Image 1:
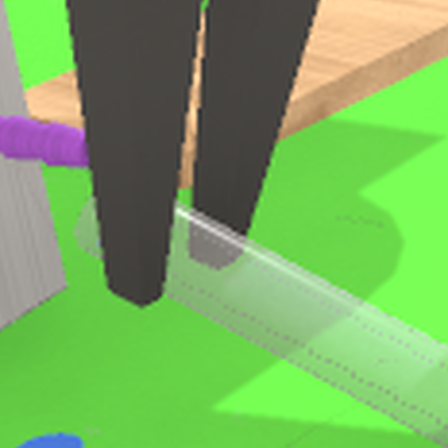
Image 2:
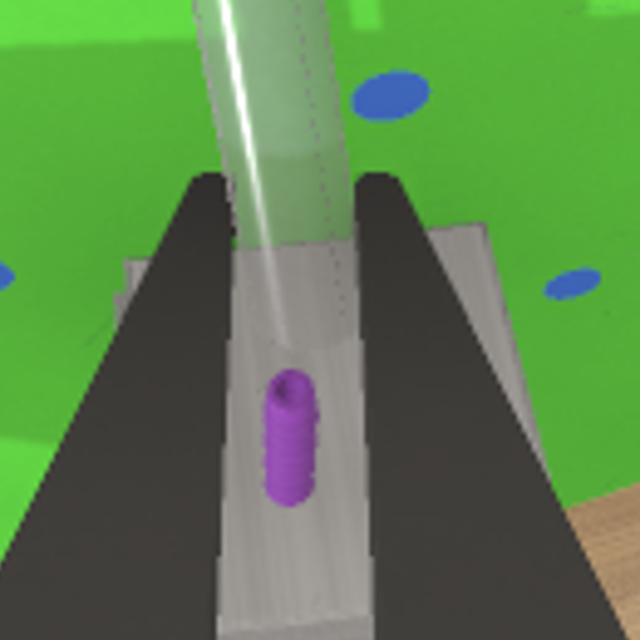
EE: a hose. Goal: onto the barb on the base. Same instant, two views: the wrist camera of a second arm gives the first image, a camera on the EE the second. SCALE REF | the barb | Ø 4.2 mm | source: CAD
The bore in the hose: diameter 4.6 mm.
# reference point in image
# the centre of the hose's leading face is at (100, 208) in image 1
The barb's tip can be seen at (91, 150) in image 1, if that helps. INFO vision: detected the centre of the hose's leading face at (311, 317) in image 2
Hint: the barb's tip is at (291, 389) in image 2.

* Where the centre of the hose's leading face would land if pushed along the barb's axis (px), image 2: (311, 327)
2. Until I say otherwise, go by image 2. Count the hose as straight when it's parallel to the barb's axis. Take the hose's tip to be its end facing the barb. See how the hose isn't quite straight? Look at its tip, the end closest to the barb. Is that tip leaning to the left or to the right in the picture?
Right
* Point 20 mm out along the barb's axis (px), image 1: (263, 180)
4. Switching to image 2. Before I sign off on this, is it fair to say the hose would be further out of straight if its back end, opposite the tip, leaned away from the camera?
Yes
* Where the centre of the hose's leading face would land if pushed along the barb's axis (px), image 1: (86, 206)
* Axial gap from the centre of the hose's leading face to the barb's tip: 0.0016 m
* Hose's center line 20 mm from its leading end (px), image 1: (283, 308)
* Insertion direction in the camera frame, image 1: [-0.88, -0.15, 0.45]
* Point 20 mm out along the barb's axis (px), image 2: (293, 245)
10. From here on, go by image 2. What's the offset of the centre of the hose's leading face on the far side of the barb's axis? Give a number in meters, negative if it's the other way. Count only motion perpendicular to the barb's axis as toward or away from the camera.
0.0050
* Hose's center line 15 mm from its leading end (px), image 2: (281, 139)
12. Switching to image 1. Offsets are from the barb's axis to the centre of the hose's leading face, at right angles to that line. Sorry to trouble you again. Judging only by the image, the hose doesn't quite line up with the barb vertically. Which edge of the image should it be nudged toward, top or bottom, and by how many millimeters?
Top, 5.1 mm
